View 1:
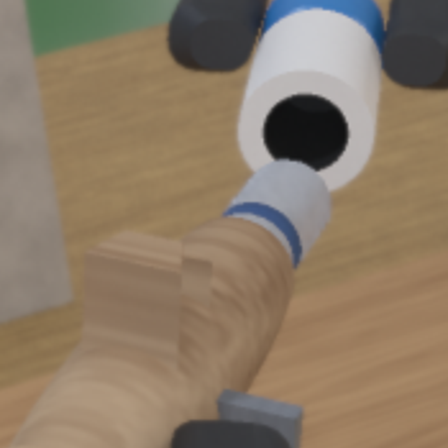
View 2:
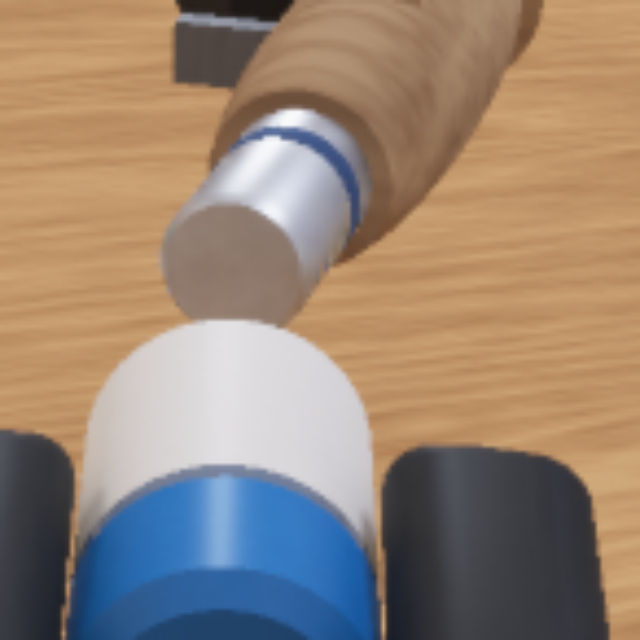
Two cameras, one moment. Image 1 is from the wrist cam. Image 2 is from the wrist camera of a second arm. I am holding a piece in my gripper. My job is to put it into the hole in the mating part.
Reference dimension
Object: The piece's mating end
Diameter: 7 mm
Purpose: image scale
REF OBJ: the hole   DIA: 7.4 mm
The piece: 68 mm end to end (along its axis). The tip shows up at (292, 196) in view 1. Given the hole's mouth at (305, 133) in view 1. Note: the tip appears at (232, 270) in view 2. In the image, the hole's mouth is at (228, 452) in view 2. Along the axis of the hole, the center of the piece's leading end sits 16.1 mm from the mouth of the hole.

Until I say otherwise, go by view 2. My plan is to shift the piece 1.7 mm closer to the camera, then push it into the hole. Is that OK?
Not yet. That move goes the wrong way. Tilt the piece's tail end 13 deg left, pivoting on its tip. Shift the piece 1.7 mm farther from the camera. Then push it straight in.
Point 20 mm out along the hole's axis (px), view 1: (286, 237)
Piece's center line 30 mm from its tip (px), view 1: (156, 379)
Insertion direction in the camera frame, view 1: [0.17, -0.50, 0.85]
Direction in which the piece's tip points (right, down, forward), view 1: [0.40, -0.49, 0.78]
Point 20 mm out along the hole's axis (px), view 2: (232, 273)
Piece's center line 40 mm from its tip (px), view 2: (411, 31)
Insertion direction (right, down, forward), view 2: [0.00, 0.38, -0.92]
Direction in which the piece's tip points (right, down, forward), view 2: [-0.23, 0.34, -0.91]
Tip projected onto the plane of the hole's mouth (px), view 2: (228, 414)
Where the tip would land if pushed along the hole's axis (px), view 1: (307, 115)
